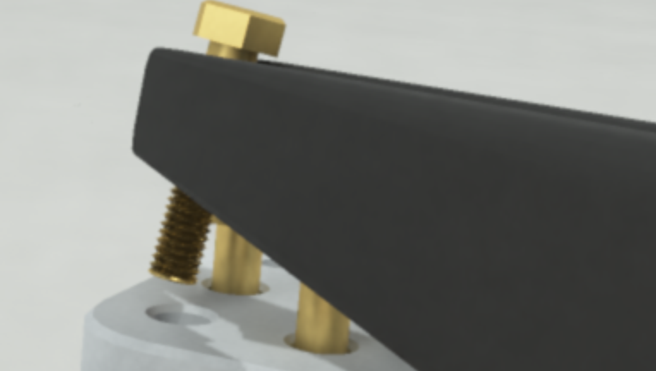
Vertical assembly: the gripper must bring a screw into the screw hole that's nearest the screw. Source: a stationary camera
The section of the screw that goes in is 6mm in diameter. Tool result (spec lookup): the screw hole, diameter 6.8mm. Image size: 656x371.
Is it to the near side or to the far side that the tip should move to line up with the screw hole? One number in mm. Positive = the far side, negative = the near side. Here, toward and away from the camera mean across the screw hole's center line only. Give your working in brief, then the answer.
Tip at (171, 278), screw hole at (182, 314)
Gap along the axis ≈ 3.5 mm
Pushed straight in, it lands at (169, 307)
Its miss has a component of 5.5 px to the far side
Scale that way ≈ 2.47 px/mm
Offset = 5.5 / 2.47 = 2.2 mm
=> -2.2

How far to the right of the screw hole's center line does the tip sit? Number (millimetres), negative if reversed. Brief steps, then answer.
Tip at (171, 278), screw hole at (182, 314)
Gap along the axis ≈ 3.5 mm
Pushed straight in, it lands at (169, 307)
Its miss has a component of 12.9 px left
Scale that way ≈ 8.83 px/mm
Offset = 12.9 / 8.83 = 1.5 mm
=> -1.5

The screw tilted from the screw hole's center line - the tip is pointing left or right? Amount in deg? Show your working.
Tip at (171, 278)
30 mm back along its center line: (240, 23)
If it were straight, that would be at (192, 16)
The difference has a component of 48.9 px right
At about 8.9 px/mm, that's 48.9 / 8.9 = 5.5 mm
Its upper end leans asin(5.5 / 30) = 11° that way, so its tip points left
=> Left, 11°

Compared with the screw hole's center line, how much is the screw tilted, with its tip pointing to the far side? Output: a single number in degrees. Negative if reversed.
-7
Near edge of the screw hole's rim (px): (181, 323)
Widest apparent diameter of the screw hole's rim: 60 px
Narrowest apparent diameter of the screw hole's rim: 17 px
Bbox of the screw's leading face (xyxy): [147, 270, 196, 285]
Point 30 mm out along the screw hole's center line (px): (202, 51)
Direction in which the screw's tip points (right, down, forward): [-0.26, 0.97, 0.01]
